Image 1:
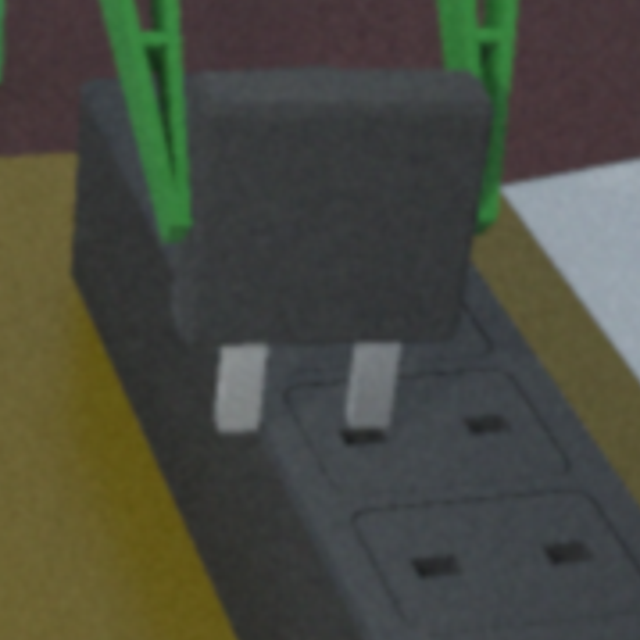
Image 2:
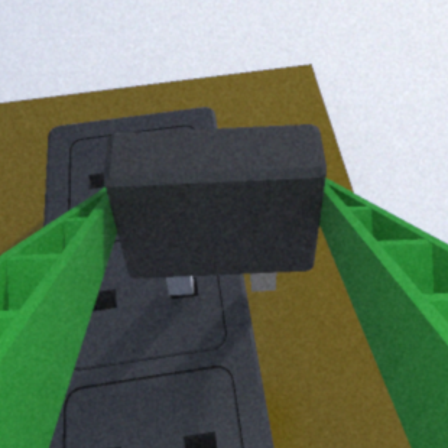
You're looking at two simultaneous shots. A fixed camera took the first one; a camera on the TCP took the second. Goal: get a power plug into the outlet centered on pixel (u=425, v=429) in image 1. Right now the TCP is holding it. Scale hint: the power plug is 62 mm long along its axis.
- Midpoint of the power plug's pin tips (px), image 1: (301, 424)
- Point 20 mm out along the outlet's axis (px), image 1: (440, 327)
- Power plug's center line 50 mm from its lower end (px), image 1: (334, 155)
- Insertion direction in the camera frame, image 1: [-0.07, 0.82, 0.57]
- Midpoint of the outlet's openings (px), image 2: (143, 294)
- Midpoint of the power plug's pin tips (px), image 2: (221, 286)
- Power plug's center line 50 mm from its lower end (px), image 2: (216, 182)
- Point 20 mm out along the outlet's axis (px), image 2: (135, 259)
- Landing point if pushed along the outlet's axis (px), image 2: (222, 289)
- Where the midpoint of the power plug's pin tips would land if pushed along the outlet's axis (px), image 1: (300, 434)
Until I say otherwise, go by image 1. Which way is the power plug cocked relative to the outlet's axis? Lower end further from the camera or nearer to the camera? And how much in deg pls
Further, 1 degree
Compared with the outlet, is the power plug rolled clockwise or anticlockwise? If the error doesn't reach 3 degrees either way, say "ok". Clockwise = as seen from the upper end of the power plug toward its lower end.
Clockwise
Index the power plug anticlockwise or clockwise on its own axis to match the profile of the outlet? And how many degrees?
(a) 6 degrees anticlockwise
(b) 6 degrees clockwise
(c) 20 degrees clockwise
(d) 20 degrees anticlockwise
a
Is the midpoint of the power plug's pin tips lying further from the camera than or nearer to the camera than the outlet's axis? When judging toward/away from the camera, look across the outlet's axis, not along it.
Nearer
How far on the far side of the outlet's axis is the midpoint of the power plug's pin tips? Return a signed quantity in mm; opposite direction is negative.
-6.3
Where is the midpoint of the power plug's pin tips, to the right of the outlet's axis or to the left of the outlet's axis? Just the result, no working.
Left
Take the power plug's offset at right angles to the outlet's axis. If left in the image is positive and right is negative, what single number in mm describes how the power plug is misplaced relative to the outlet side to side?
+20.4 mm
